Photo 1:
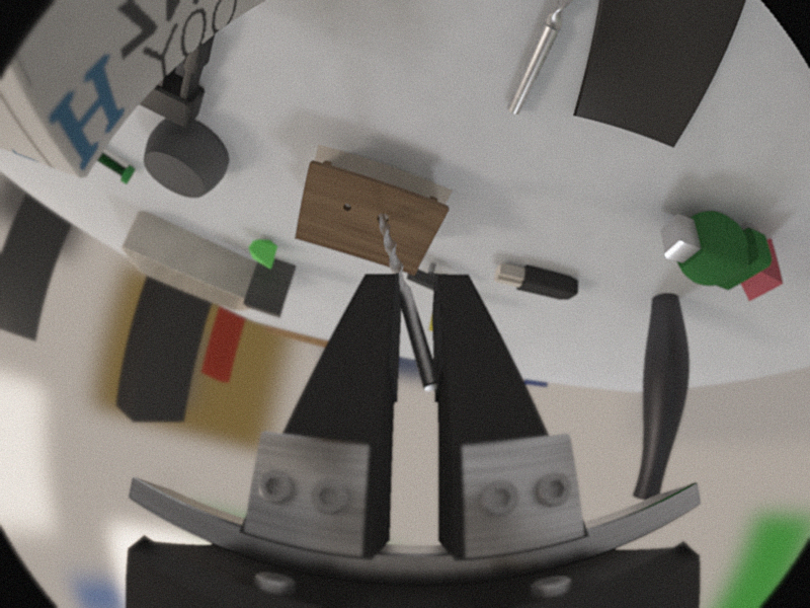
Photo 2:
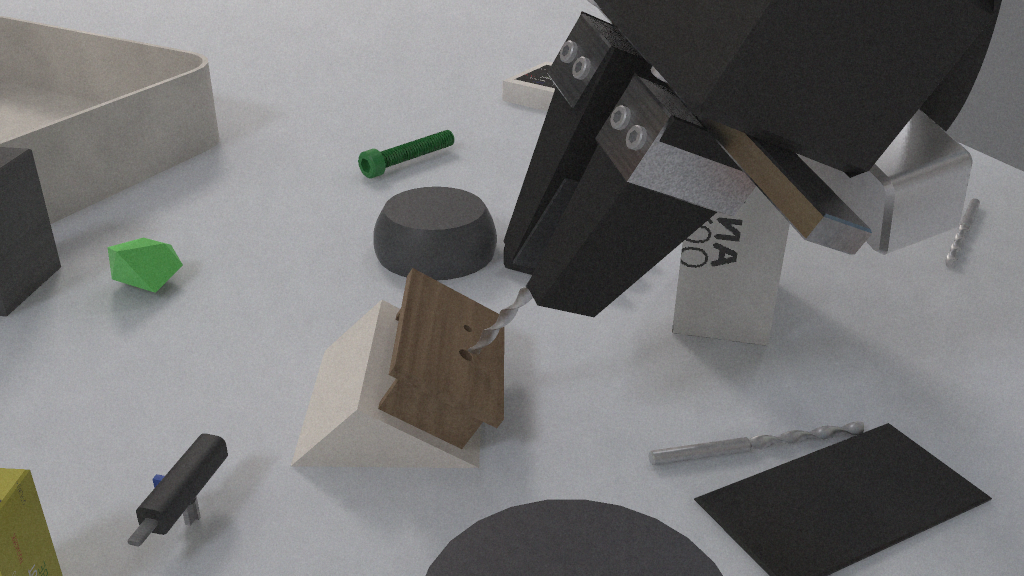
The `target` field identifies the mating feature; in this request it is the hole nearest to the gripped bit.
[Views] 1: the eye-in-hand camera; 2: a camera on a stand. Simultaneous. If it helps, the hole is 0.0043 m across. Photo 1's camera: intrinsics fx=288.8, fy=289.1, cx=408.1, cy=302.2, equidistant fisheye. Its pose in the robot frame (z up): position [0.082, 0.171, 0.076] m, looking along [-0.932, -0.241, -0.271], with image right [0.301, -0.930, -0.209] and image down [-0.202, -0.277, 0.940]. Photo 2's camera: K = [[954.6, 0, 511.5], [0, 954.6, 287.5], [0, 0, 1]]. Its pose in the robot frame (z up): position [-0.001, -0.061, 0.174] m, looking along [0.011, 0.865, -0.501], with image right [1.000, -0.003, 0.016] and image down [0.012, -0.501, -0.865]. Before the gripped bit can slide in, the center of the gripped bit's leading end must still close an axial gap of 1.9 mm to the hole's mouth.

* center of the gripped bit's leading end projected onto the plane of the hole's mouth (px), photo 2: (470, 356)

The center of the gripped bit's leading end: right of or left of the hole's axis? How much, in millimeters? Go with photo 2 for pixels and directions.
right, 1.1 mm

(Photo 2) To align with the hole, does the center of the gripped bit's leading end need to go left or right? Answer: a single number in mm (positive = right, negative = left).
-1.1
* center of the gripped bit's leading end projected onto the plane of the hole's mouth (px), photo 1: (383, 215)
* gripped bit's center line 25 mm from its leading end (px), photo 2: (519, 301)
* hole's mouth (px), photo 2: (466, 355)
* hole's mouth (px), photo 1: (383, 218)
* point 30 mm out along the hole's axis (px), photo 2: (523, 276)
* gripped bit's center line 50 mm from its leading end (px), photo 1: (416, 332)
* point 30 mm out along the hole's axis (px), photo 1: (373, 268)

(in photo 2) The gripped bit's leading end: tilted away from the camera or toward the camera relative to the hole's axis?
away
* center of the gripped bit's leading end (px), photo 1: (382, 218)

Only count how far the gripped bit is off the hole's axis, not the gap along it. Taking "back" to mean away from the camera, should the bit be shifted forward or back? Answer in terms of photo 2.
forward

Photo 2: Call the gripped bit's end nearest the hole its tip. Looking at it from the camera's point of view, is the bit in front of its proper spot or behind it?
behind
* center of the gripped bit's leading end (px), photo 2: (473, 351)

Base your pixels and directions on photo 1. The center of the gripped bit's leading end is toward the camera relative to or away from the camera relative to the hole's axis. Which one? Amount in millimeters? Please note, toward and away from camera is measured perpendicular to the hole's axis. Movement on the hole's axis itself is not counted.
toward, 1.3 mm

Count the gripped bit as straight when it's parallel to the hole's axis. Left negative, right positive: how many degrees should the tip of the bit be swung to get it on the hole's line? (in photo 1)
15°

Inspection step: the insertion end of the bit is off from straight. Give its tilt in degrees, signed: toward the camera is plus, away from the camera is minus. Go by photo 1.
2°

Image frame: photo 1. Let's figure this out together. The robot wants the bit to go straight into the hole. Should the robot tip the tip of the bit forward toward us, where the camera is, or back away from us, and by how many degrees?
Back away from us, 2 degrees.
